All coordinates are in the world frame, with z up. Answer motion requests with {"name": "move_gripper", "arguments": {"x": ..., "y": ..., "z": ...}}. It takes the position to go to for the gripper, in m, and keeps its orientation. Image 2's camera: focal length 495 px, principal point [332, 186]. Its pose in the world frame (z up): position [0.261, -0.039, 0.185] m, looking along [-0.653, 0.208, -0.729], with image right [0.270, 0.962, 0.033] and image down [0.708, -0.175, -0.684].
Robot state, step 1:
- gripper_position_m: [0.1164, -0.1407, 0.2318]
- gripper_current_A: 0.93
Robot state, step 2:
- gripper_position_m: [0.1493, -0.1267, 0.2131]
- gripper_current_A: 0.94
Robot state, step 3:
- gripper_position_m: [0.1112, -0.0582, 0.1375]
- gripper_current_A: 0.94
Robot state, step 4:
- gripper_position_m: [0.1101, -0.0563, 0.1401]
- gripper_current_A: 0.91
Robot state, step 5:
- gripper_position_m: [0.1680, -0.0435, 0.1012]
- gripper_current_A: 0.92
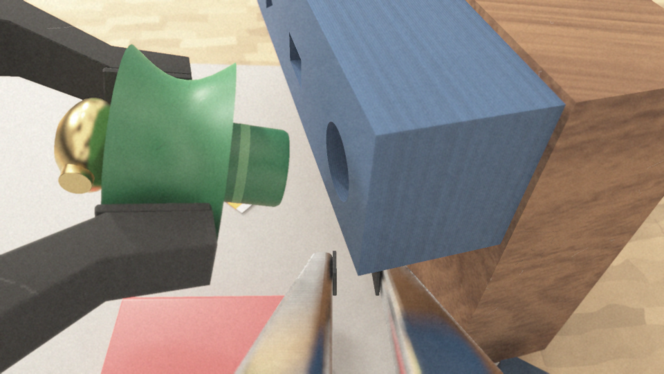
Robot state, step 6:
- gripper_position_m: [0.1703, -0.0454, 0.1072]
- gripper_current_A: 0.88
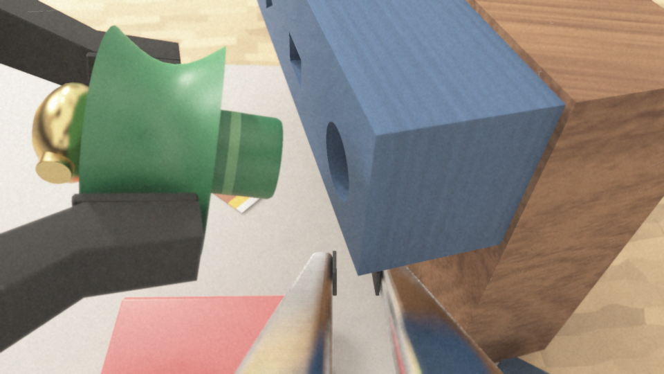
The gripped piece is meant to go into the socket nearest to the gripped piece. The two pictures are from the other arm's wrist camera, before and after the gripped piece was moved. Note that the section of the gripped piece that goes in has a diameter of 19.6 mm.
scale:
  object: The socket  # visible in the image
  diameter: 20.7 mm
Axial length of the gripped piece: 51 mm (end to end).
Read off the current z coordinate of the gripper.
0.1072 m
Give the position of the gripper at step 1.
[0.1164, -0.1407, 0.2318]
